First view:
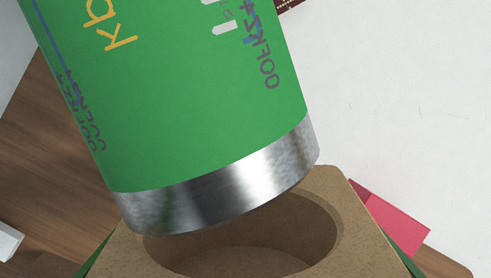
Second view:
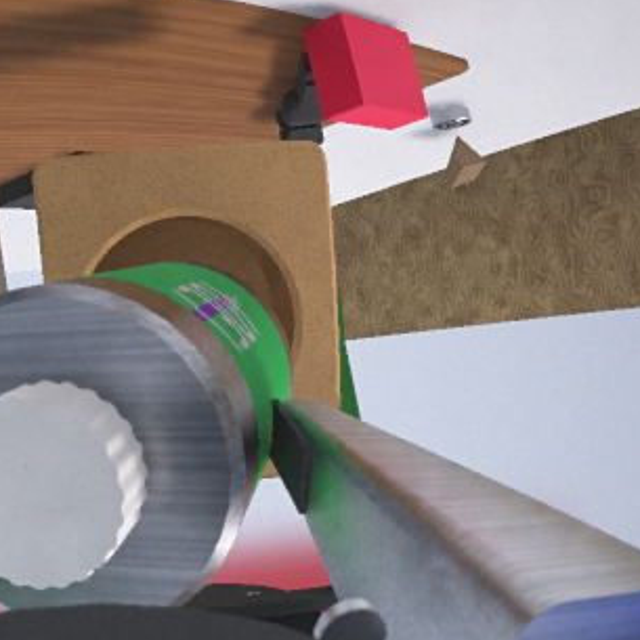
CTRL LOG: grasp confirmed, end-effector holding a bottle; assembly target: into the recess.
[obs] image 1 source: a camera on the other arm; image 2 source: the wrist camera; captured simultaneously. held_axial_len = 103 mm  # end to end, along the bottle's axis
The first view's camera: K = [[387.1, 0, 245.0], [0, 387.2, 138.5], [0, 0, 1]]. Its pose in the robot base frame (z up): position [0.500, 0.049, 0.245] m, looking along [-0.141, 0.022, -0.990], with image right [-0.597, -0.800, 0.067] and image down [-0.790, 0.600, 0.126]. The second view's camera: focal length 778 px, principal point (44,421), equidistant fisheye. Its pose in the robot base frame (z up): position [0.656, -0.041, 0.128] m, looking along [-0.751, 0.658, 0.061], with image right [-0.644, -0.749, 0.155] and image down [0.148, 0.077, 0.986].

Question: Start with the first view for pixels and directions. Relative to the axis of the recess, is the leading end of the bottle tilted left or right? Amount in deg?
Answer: 19° right
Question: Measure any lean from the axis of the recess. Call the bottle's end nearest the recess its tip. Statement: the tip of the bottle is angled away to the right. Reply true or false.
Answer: true
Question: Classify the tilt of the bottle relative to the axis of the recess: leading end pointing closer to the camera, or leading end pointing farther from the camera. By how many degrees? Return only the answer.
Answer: 2° closer
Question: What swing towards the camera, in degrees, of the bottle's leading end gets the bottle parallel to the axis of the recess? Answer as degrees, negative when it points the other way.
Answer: -2
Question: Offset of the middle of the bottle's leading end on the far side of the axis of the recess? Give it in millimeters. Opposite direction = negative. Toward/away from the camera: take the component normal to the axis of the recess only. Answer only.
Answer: -10
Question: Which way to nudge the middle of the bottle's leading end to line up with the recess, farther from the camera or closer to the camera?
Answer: Farther
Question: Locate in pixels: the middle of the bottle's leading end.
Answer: (224,182)
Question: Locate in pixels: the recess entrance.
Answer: (239,218)
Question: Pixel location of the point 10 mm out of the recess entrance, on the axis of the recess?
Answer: (239,190)
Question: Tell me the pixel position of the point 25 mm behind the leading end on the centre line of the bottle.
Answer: (192,103)
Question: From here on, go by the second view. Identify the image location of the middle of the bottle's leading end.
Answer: (183,372)
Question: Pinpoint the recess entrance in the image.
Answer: (189,326)
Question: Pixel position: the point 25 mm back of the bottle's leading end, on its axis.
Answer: (160,390)
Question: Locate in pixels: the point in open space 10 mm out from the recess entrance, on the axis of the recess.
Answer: (193,330)
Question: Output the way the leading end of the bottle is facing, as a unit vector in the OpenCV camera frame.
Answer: [0.38, -0.23, 0.89]
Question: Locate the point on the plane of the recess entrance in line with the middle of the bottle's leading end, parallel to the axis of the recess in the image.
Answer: (177,362)
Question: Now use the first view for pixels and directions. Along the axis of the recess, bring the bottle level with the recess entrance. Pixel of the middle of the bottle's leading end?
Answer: (225,233)
